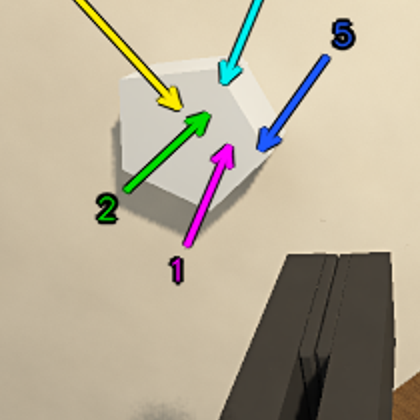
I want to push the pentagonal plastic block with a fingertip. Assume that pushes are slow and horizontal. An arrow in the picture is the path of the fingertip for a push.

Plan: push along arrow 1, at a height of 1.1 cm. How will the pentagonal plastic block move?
It slides, and turns counterclockwise by about 35° (seen from above).
